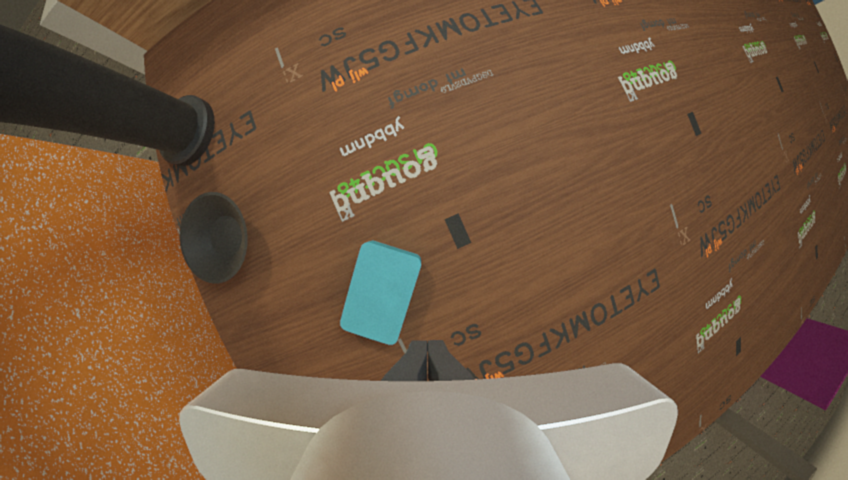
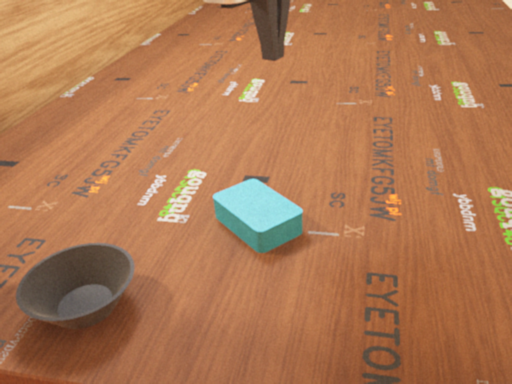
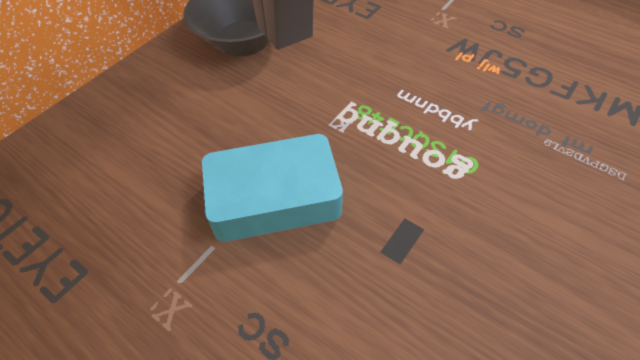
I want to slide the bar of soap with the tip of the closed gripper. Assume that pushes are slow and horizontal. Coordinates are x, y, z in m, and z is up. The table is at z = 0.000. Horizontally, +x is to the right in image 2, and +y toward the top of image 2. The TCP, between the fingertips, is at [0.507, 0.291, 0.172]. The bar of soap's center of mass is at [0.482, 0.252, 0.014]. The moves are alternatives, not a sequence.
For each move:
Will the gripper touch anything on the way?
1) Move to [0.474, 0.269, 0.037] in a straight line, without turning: No
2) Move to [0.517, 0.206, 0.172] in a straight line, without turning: No
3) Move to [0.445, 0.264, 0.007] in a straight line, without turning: Yes
